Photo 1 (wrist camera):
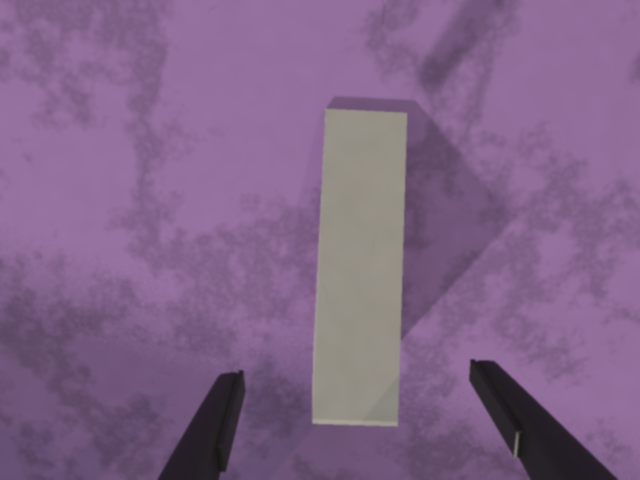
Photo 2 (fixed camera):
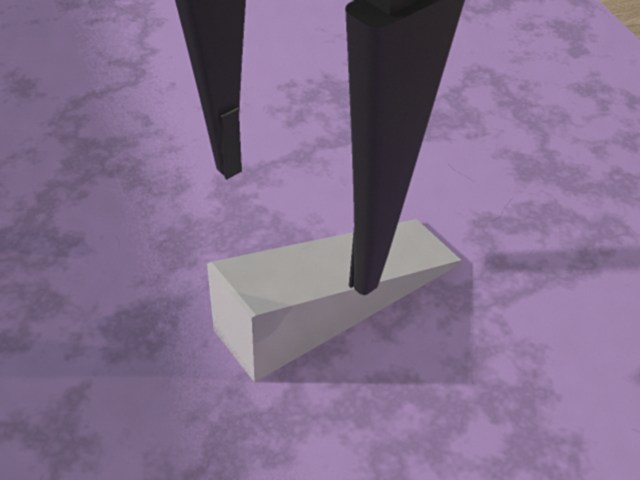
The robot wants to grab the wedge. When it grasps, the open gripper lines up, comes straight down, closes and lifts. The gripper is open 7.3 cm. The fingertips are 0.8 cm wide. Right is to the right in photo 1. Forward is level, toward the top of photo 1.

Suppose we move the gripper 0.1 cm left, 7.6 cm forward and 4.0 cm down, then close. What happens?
The fingers miss it, and close on air.
